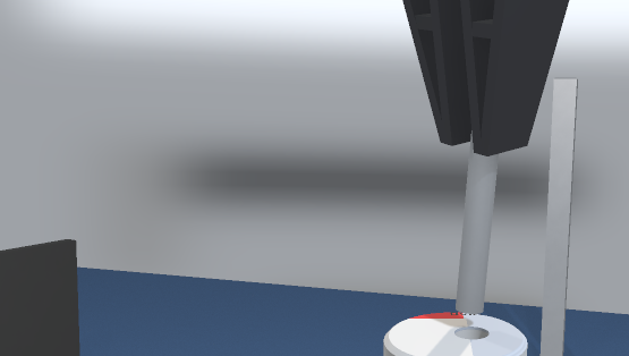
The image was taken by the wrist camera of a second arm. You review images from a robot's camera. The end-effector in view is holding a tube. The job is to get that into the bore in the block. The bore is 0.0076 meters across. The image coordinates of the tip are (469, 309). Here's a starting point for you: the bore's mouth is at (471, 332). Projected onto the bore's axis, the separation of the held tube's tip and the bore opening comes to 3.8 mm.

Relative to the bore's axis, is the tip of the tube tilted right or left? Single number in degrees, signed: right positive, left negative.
-4

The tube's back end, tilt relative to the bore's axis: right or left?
Right

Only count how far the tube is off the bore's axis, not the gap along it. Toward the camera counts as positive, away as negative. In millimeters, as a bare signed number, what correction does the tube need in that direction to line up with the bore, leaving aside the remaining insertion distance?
4

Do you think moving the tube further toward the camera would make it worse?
No

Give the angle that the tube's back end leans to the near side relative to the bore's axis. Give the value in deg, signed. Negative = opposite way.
-3

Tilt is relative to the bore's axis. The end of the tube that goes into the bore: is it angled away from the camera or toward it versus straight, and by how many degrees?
Toward the camera, 3°
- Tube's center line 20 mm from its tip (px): (477, 221)
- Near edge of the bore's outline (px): (471, 339)
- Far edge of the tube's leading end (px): (469, 305)
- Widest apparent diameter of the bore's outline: 35 px
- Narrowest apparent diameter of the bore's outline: 13 px
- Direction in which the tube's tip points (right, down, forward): [-0.08, 0.98, 0.21]
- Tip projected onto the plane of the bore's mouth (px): (469, 325)
